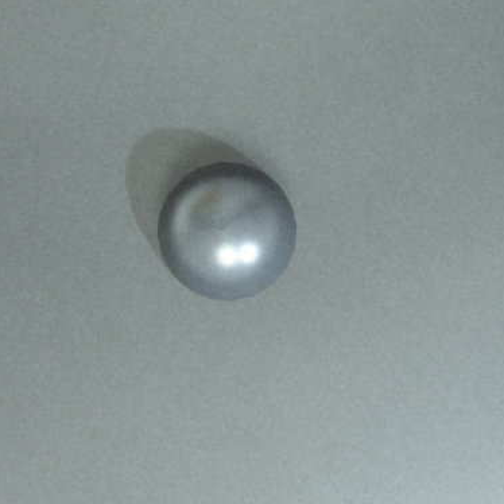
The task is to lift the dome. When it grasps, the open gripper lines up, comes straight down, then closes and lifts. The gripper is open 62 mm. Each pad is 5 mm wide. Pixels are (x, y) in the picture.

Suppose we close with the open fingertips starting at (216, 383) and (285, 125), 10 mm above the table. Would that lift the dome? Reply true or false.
false
